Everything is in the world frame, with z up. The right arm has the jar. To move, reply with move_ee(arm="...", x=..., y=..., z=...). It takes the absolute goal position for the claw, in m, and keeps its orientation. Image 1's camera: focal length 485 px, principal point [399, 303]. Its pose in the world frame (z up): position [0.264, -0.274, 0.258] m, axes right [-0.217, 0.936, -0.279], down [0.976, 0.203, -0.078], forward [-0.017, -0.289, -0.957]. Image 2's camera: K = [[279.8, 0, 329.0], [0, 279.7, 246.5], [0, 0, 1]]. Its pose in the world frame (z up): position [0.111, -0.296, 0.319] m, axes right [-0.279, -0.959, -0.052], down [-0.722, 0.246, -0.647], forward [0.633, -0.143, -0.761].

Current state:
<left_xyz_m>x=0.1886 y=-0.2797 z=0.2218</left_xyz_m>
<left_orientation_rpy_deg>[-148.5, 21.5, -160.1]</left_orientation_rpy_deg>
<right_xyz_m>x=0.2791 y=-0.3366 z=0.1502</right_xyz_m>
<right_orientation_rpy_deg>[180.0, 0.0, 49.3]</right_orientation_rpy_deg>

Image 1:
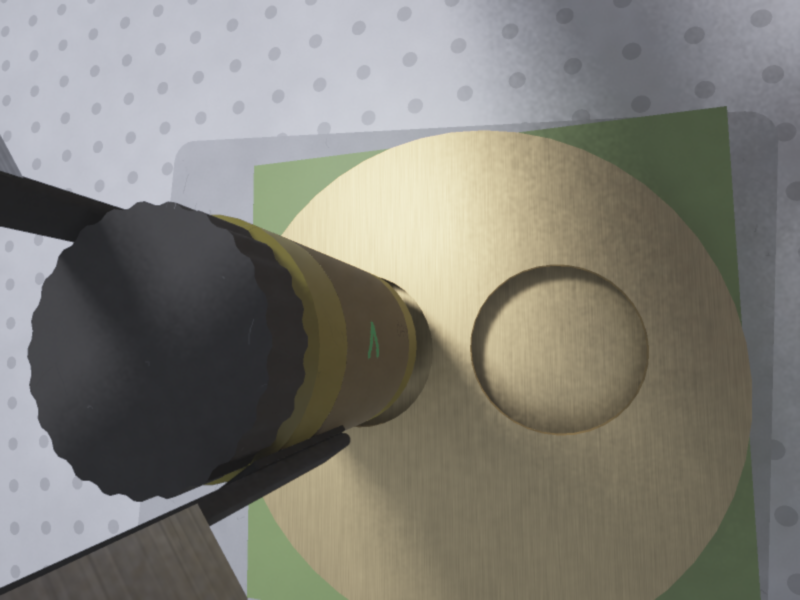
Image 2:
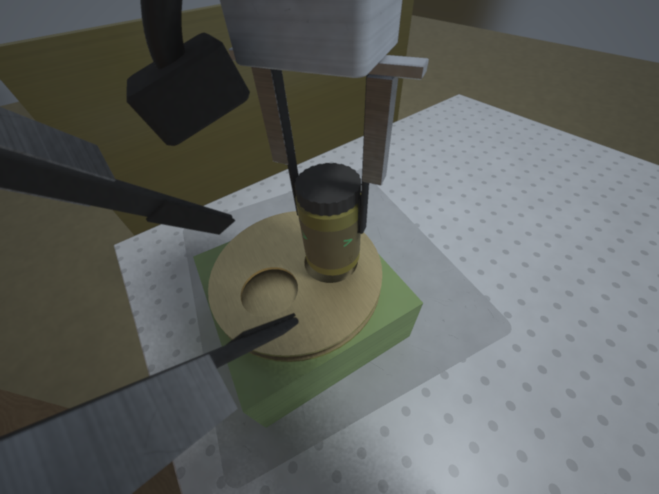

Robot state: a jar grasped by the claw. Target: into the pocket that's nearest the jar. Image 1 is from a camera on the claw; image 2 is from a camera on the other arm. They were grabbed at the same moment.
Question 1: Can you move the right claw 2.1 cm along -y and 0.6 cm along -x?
move_ee(arm="right", x=0.2731, y=-0.3576, z=0.1502)
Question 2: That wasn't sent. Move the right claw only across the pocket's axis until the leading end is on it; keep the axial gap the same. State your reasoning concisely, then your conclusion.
Now at x=0.2791 y=-0.3366 z=0.1502
Move by x=0.0012 y=0.0021 z=0.0000
x: 0.2791 + 0.0012 = 0.2803
y: -0.3366 + 0.0021 = -0.3345
z: 0.1502 + 0.0000 = 0.1502
So: move_ee(arm="right", x=0.2803, y=-0.3345, z=0.1502)
